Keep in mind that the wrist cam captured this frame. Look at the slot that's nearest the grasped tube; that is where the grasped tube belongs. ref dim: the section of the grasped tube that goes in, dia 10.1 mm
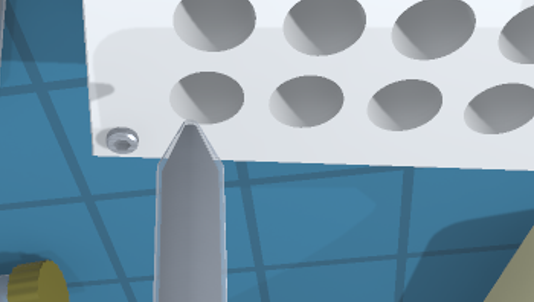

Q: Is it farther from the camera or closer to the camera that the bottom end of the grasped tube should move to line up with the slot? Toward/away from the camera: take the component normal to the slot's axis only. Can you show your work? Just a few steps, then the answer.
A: Tip at [190, 124], slot at [206, 98]
Gap along the axis ≈ 10.0 mm
Pushed straight in, it lands at [190, 78]
Its miss has a component of 20.4 px closer to the camera
Scale that way ≈ 4.34 px/mm
Offset = 20.4 / 4.34 = 4.7 mm
Answer: farther

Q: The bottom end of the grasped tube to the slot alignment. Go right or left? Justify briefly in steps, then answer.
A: Tip at [190, 124], slot at [206, 98]
Gap along the axis ≈ 10.0 mm
Pushed straight in, it lands at [190, 78]
Its miss has a component of 16.3 px left
Scale that way ≈ 6.07 px/mm
Offset = 16.3 / 6.07 = 2.7 mm
Answer: right
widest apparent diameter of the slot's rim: 75 px
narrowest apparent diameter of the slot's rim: 53 px
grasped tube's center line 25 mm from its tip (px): [190, 258]
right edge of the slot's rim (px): [244, 98]
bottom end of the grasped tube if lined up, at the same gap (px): [207, 144]
